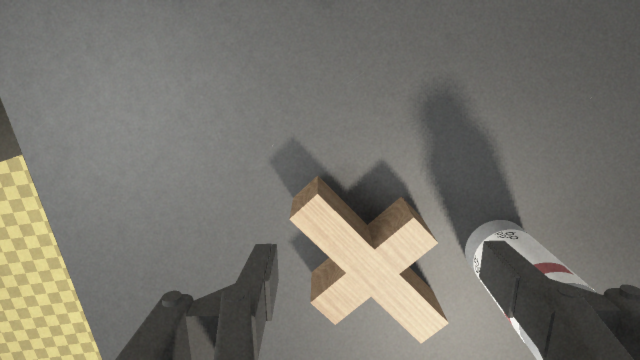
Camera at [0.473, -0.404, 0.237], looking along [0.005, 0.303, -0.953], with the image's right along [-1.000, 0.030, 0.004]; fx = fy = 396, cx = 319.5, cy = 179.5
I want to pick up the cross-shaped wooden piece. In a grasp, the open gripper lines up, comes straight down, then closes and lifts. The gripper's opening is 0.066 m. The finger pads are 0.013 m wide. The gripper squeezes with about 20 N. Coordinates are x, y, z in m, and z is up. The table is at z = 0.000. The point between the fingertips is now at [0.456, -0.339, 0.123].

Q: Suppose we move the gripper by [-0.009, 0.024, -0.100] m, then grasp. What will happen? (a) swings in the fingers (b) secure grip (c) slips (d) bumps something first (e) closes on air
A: d

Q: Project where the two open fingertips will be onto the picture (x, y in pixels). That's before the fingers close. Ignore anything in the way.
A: [313, 211] and [426, 210]

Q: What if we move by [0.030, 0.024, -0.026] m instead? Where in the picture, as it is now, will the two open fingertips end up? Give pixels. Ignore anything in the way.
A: [213, 284] and [376, 282]

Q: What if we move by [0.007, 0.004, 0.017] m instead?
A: [248, 305] and [478, 301]

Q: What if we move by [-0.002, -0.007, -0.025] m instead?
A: [289, 213] and [462, 210]

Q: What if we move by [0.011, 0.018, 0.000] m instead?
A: [248, 309] and [443, 306]

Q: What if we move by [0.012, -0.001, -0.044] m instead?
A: [260, 210] and [413, 207]

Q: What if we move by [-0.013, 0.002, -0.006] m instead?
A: [318, 258] and [512, 255]

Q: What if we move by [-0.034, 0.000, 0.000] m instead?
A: [381, 259] and [584, 256]

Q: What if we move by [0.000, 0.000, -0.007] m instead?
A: [280, 251] and [473, 249]
